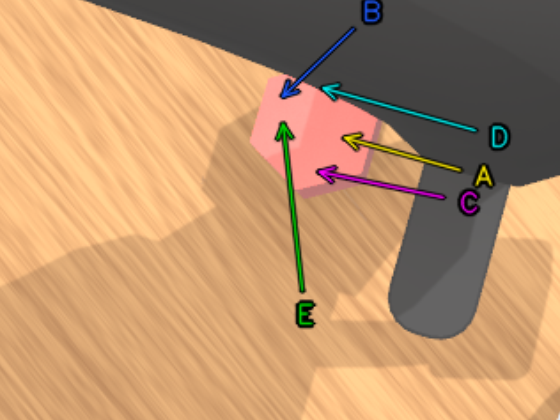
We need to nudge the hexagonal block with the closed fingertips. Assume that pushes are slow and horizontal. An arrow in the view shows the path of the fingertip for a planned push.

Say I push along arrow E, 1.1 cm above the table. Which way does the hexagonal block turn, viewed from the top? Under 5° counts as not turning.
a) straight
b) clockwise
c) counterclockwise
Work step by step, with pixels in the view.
The push goes from (302, 290) to (283, 124).
In the view, it goes mostly up.
The center of mass is at (318, 132).
The push's line passes left of the center of mass.
Pushing up, left of the center of mass, turns it clockwise.
Answer: b
